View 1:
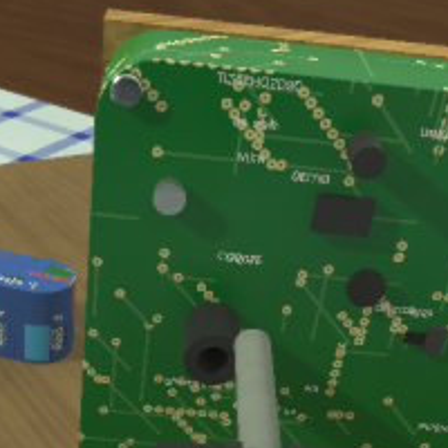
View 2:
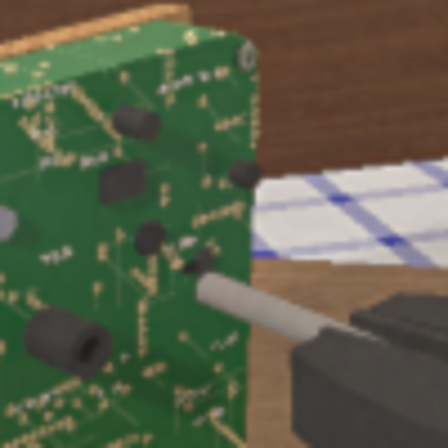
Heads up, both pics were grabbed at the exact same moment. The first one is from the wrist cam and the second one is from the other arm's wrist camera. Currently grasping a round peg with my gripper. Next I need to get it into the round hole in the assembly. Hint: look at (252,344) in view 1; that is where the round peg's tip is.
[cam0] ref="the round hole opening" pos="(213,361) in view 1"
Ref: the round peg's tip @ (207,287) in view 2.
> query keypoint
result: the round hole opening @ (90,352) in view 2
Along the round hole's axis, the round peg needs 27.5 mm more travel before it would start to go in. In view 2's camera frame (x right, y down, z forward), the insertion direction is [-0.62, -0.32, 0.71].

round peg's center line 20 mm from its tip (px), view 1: (258,423)
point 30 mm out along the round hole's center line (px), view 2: (203,401)
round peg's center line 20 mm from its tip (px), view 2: (294,322)
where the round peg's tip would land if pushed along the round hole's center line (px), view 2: (100,249)
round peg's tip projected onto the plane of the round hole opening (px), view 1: (245,265)

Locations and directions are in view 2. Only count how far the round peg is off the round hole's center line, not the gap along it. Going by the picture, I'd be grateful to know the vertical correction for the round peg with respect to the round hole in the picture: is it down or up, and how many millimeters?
Down, 19.2 mm

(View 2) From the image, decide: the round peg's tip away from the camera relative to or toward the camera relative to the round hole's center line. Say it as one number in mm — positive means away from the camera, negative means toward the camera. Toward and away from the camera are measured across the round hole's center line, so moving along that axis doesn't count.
-8.4
